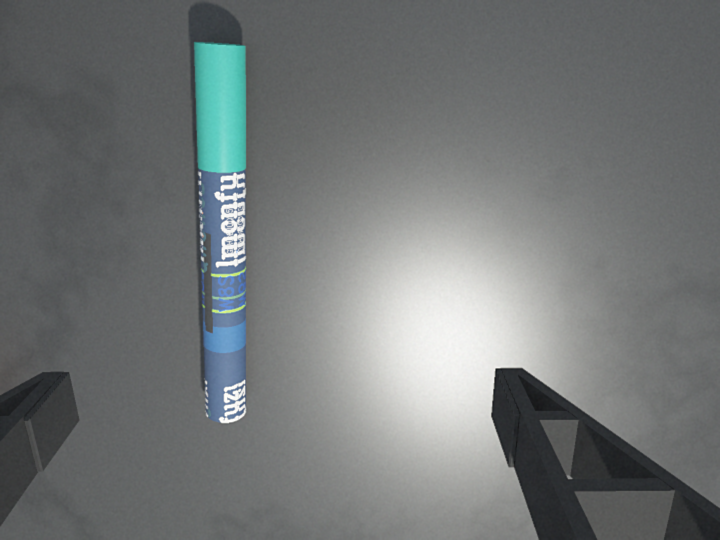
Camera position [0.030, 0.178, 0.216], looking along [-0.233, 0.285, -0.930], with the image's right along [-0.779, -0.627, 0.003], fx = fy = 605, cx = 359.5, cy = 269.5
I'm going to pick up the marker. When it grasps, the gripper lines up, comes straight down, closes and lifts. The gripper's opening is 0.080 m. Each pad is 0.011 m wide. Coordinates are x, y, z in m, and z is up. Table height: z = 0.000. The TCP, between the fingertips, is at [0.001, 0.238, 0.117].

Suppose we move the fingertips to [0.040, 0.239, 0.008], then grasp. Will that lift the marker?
Yes.

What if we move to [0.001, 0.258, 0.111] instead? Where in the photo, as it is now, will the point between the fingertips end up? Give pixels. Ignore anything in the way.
[231, 441]

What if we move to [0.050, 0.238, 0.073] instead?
[138, 181]
